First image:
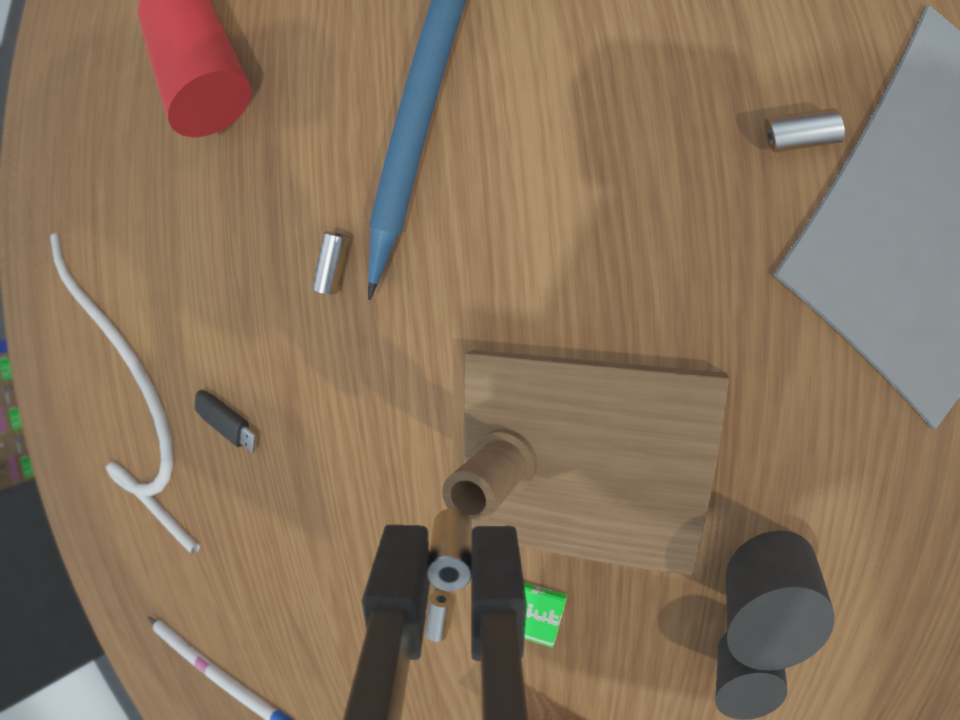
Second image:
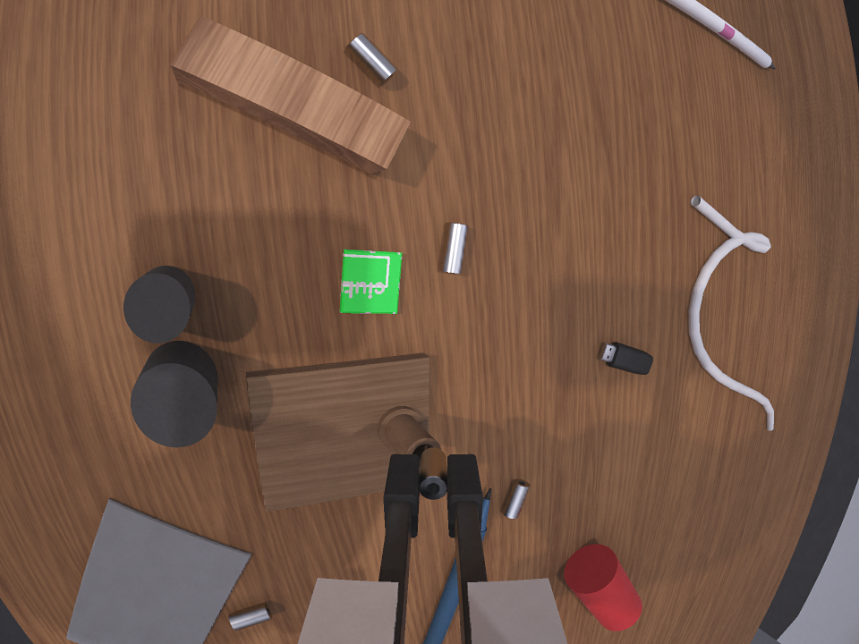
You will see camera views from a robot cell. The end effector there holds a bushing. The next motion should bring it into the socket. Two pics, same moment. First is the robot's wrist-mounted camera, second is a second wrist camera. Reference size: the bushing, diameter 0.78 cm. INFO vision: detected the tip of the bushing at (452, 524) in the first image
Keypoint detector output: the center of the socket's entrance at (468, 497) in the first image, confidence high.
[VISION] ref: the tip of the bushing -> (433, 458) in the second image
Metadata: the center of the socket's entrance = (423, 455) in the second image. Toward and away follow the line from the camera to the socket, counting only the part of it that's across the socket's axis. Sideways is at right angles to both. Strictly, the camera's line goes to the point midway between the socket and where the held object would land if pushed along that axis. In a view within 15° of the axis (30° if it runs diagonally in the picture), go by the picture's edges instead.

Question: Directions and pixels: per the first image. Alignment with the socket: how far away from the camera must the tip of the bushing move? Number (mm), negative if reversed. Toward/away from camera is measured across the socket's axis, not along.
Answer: -2.1

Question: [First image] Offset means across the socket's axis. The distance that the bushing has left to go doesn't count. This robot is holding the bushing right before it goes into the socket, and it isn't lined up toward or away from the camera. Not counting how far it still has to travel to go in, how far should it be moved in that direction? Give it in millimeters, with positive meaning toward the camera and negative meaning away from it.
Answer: +2.1 mm

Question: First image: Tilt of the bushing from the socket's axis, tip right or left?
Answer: left

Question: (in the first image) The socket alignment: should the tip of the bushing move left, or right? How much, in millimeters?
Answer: left, 1.6 mm

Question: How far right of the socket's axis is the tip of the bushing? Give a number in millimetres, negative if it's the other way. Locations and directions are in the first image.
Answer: 1.6
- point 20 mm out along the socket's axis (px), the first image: (421, 543)
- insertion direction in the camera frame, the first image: [0.41, -0.16, 0.90]
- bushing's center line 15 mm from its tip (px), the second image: (433, 485)
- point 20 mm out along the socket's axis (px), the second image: (451, 486)
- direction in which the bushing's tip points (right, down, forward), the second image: [0.01, -0.22, 0.98]
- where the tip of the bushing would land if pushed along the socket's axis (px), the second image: (423, 448)
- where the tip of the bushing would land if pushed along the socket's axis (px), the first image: (468, 508)
